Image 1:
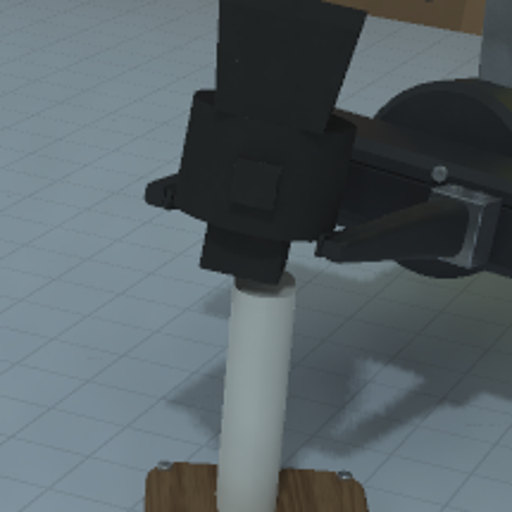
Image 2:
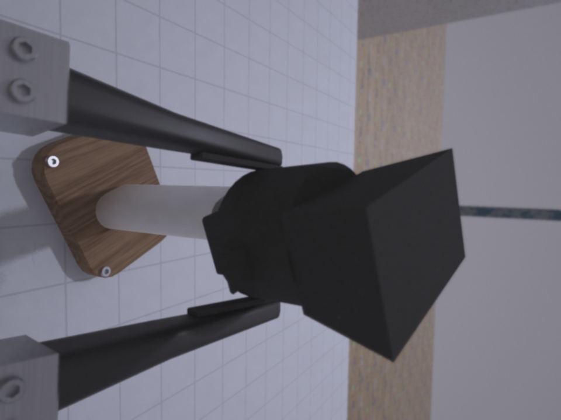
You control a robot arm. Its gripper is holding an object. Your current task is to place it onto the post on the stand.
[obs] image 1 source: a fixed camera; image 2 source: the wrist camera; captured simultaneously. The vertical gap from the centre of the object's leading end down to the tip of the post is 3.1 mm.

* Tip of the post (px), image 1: (265, 281)
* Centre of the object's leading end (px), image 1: (243, 265)
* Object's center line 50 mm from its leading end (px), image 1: (281, 82)
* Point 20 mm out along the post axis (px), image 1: (271, 210)
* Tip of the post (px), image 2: (232, 213)
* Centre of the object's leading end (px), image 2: (239, 231)
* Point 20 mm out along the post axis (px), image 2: (277, 216)
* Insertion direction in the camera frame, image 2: [-0.85, -0.05, 0.52]
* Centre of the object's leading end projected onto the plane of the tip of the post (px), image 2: (232, 231)
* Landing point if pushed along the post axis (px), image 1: (242, 276)
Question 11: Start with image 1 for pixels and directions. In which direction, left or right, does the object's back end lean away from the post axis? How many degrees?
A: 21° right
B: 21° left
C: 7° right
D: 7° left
C
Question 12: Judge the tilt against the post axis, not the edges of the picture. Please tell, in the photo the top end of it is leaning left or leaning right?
right
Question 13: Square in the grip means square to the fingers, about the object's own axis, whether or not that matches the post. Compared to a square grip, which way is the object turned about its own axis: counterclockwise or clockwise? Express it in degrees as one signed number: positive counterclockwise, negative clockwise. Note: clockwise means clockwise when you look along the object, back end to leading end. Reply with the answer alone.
+21
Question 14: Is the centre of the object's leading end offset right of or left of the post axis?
Left
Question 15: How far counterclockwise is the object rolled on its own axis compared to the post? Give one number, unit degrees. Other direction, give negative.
-9
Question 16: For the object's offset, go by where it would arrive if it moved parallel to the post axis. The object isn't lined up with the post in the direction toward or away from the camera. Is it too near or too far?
Too far
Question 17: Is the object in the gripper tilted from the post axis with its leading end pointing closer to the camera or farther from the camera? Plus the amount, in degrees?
Closer, 7°
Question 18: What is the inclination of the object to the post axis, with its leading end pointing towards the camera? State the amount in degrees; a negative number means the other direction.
+7
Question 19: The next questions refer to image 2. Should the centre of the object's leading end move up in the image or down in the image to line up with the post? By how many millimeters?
Up, 6.5 mm
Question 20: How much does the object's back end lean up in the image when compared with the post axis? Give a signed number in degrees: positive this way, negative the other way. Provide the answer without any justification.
+3
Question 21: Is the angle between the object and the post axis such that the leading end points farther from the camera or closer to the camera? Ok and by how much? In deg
Farther, 9°
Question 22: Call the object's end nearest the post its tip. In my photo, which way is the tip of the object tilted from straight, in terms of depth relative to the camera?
Away from the camera
